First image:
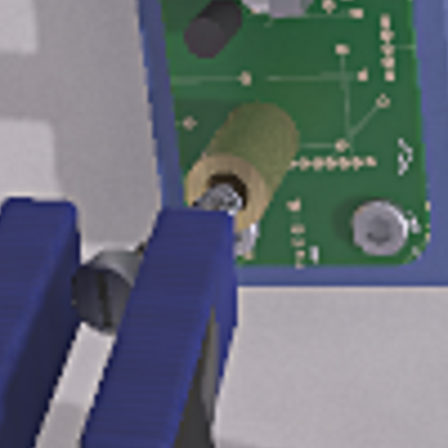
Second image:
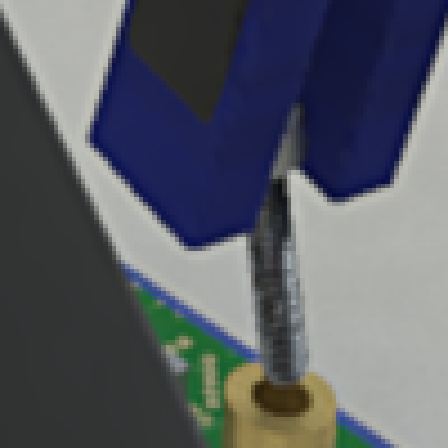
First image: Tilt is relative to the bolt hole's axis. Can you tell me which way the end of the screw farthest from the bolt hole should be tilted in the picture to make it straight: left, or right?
Right

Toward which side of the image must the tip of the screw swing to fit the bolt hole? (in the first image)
Left
